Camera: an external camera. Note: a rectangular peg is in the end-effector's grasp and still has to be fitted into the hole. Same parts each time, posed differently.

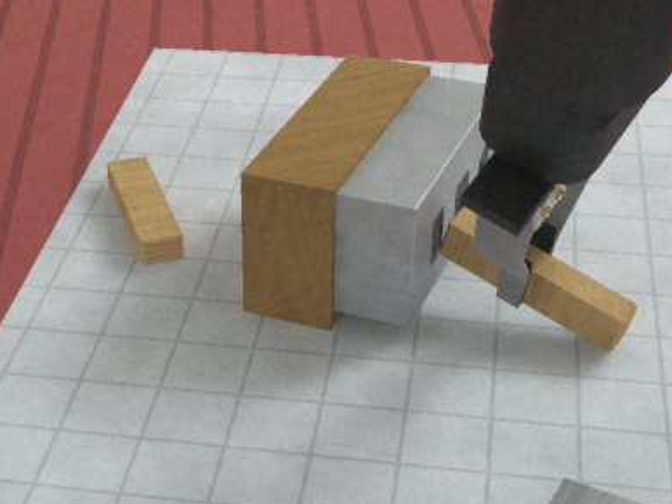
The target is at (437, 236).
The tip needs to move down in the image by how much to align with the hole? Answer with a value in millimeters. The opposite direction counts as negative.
3.8

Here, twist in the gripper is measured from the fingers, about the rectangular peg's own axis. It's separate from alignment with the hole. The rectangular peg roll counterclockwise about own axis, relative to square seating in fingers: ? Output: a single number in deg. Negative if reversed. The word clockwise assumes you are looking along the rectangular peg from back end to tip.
-16.3

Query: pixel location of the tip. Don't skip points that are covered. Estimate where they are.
(450, 229)

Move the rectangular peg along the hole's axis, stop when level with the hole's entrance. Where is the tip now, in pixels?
(442, 227)

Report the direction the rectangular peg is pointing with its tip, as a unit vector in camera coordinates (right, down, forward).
[-0.80, -0.51, 0.32]

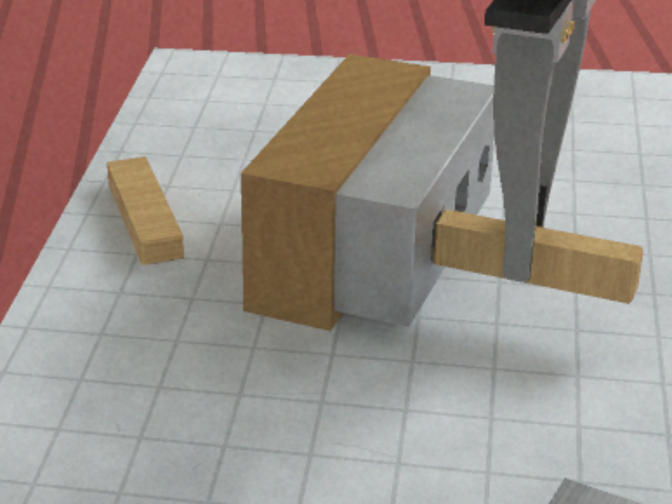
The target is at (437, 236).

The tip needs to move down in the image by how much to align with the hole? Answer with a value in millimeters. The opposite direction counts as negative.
0.0

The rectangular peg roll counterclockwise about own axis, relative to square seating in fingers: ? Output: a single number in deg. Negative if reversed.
0.0

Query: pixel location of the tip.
(437, 236)

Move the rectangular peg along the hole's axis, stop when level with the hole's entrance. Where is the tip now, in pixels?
(437, 236)

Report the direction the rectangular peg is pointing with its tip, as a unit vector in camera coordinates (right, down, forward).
[-0.90, -0.21, 0.37]

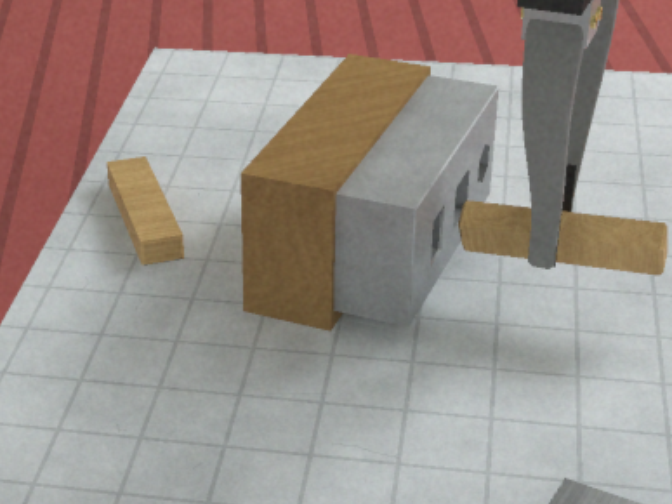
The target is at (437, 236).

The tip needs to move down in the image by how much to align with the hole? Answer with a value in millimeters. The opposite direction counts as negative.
6.3

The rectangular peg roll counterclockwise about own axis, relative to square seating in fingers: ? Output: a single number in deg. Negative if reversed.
28.1

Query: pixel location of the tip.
(463, 225)

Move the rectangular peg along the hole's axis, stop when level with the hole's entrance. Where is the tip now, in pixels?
(445, 222)

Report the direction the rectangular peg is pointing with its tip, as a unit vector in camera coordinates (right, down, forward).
[-0.92, -0.14, 0.38]

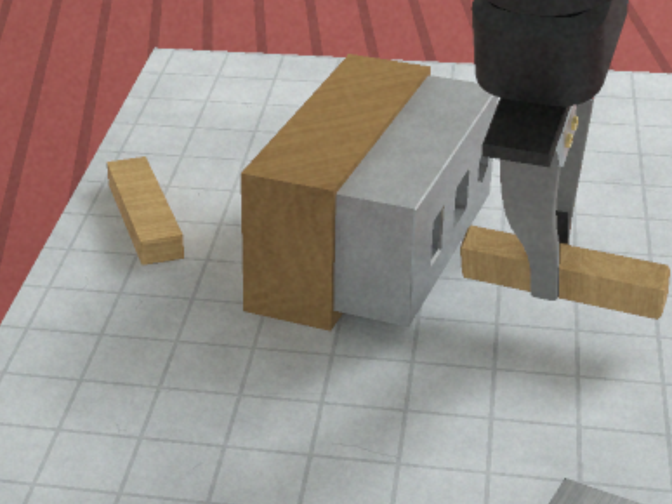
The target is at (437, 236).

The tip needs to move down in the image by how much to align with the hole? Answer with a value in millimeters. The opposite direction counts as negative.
-3.7

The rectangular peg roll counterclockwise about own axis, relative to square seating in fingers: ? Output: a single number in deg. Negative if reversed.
0.0

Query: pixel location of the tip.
(464, 251)

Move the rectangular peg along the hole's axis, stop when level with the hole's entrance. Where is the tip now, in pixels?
(437, 245)

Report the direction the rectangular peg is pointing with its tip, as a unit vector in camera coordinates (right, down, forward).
[-0.90, -0.22, 0.38]

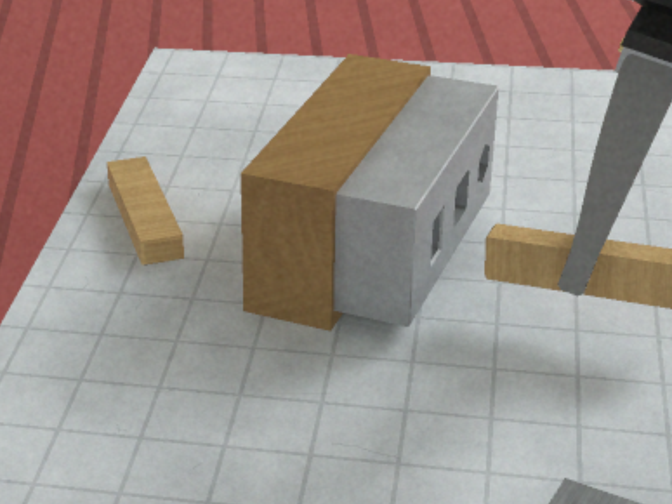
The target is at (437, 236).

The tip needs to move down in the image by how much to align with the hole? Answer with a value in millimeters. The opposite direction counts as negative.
-1.7

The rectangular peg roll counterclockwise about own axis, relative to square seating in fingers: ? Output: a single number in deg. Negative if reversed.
-1.5

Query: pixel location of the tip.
(488, 250)

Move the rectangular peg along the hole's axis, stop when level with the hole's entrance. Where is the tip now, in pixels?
(437, 240)

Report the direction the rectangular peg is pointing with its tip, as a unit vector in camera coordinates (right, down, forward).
[-0.90, -0.16, 0.40]

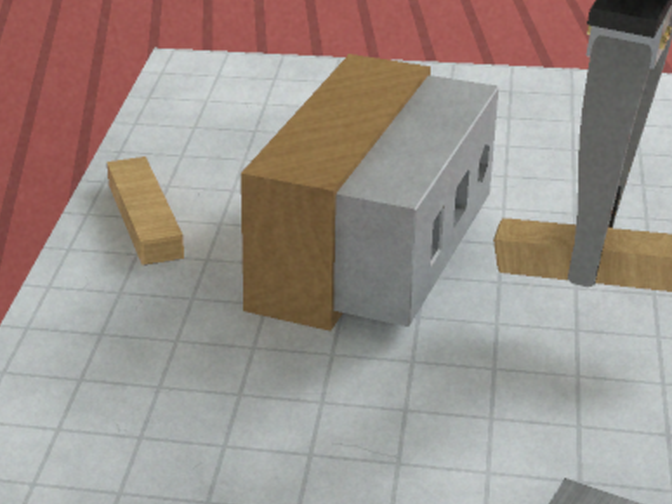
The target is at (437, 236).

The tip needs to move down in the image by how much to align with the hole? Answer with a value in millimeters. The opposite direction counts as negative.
1.2

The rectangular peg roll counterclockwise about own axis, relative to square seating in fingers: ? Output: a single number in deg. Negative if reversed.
16.6

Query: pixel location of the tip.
(498, 245)

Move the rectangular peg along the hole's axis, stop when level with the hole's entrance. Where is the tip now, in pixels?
(439, 233)

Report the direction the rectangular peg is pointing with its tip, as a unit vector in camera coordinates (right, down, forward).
[-0.90, -0.12, 0.42]

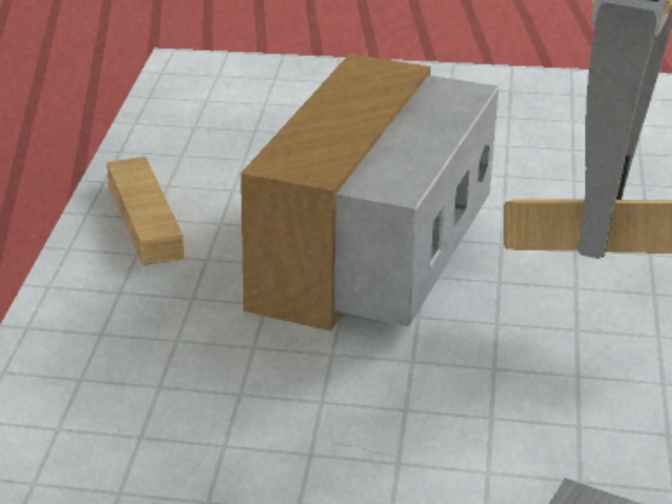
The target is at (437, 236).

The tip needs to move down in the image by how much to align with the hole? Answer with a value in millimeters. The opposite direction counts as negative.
10.2

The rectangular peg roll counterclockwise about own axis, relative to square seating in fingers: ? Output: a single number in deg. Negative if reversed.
-20.9

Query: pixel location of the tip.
(507, 223)

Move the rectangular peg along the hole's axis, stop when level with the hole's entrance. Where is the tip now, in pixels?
(446, 212)

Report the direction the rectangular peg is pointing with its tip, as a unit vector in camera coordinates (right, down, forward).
[-0.88, -0.04, 0.47]
